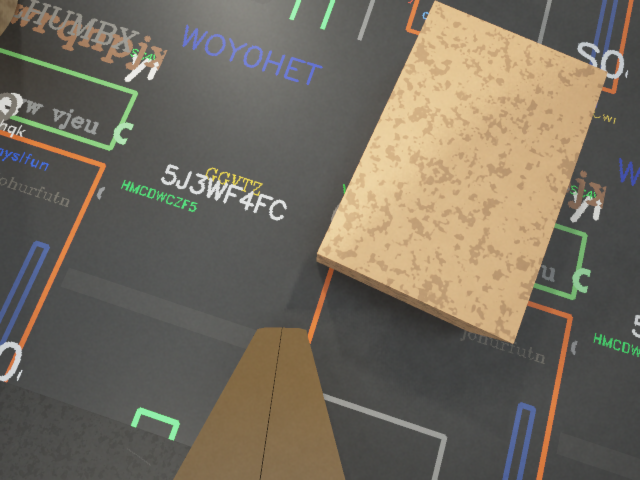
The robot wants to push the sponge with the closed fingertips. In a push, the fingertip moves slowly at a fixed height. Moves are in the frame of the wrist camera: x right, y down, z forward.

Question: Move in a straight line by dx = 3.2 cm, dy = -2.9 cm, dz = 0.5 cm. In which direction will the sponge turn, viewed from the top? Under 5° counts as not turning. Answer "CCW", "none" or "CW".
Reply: none

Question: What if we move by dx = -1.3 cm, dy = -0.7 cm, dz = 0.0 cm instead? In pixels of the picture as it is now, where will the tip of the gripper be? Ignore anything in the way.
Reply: [243, 314]

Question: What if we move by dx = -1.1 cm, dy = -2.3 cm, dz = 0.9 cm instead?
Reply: [255, 265]
